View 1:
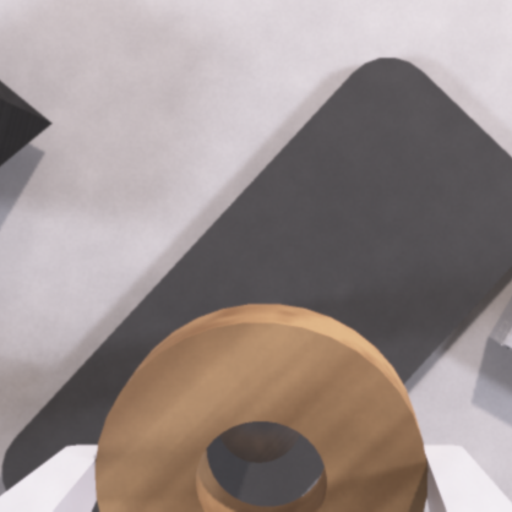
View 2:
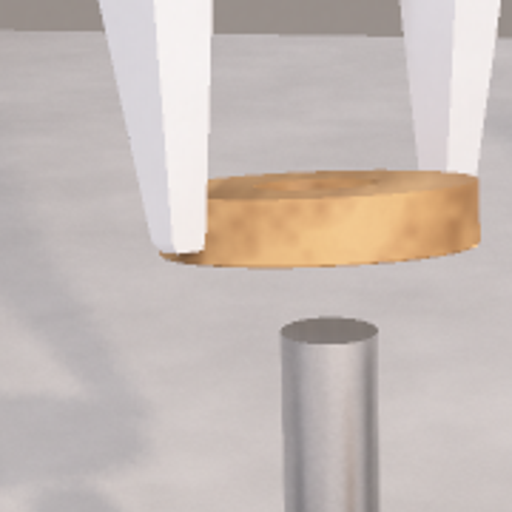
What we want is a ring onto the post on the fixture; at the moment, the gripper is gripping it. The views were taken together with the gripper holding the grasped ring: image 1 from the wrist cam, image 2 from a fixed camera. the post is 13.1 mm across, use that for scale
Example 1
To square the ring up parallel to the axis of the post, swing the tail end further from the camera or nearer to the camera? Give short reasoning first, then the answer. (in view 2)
If it were straight, the ring would be seen about 76° from end-on
It's seen about 84° from end-on
Its tail end leans 84 - 76 = 8° further from the camera, so its leading end points nearer to the camera
So: nearer
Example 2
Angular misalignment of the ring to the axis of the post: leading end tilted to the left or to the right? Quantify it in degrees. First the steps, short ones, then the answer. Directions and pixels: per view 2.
Leading end at (319, 248)
10 mm back along its center line: (316, 173)
If it were straight, that would be at (317, 175)
The difference has a component of 1.6 px to the left
At about 7.57 px/mm, that's 1.6 / 7.57 = 0.2 mm
Its tail end leans asin(0.2 / 10) = 1° that way, so its leading end points to the right
So: right, 1°
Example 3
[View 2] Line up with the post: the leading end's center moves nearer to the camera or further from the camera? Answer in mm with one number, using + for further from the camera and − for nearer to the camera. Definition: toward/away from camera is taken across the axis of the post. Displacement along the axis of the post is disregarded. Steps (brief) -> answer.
View 2: leading end at (319, 248), post at (329, 330)
View 1: leading end at (266, 451), post at (259, 421)
Let g be the gap along the axis, d the offset away from view 2's camera, and s the offset to the right in view 2
s ≈ -1.2 mm
In view 2 it looks 11.0 mm out along the axis: 0.96 g + 0.28 d = 11.0
In view 1 it looks 4.0 mm out along the axis: 0.31 g + 0.74 d - 0.6 s = 4.0
Solving: g = 11.6 mm, d = -0.4 mm
So: 0.4
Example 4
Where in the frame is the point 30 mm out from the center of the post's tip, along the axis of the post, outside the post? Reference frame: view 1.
(256, 504)
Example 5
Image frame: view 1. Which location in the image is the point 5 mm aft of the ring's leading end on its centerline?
(263, 468)
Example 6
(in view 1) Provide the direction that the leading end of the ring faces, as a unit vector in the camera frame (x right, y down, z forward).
[0.00, -0.16, 0.99]
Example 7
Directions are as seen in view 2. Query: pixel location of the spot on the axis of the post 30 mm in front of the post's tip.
(325, 111)
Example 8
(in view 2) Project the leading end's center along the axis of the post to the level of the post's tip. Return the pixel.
(320, 331)
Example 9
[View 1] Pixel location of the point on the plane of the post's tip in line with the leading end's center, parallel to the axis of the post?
(267, 424)
